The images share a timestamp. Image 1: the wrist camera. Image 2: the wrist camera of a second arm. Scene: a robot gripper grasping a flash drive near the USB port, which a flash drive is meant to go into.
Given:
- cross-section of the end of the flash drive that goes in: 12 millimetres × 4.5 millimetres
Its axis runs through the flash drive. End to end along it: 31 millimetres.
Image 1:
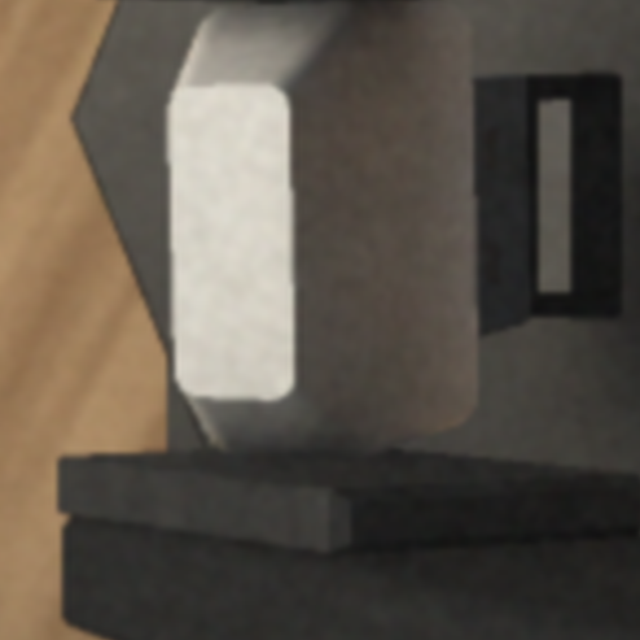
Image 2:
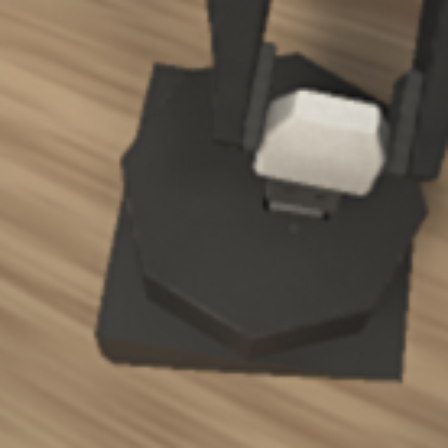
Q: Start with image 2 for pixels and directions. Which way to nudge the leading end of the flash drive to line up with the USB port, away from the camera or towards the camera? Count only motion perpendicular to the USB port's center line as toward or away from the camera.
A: away
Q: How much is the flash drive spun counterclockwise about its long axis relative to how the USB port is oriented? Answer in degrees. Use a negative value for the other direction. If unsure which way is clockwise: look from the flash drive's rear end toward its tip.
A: 0
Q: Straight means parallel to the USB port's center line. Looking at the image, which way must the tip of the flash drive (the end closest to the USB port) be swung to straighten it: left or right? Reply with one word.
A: right
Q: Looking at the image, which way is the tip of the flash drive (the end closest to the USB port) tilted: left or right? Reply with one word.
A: left
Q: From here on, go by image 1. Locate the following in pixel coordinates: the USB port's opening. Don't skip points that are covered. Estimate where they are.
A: (569,196)
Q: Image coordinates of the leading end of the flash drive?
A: (478,199)
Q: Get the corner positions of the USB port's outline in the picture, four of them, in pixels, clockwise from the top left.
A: (518,75), (622,71), (622,320), (518,317)
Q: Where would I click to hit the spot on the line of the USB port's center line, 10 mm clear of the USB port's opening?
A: (507,194)
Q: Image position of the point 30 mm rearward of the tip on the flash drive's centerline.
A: (239,240)
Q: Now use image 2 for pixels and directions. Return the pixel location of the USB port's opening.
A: (297,202)
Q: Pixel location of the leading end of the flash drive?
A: (301,195)
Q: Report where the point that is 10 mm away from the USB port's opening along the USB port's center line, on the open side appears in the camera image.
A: (303,179)
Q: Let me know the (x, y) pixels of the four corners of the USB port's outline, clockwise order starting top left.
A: (265,185), (332,196), (329,220), (261,209)
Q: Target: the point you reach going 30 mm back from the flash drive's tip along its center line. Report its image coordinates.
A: (335,114)
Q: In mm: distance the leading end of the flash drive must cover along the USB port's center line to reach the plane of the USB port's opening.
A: 8 mm
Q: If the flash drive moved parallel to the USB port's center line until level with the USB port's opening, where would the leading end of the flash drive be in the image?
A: (297,212)
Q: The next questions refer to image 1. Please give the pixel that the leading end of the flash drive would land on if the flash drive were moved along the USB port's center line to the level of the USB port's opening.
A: (528,200)
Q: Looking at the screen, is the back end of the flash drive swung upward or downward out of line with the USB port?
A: downward
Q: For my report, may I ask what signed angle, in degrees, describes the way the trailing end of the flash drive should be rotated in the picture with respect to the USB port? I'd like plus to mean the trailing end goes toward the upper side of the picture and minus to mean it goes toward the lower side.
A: +4°
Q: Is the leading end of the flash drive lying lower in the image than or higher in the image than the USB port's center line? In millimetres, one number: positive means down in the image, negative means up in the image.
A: 0
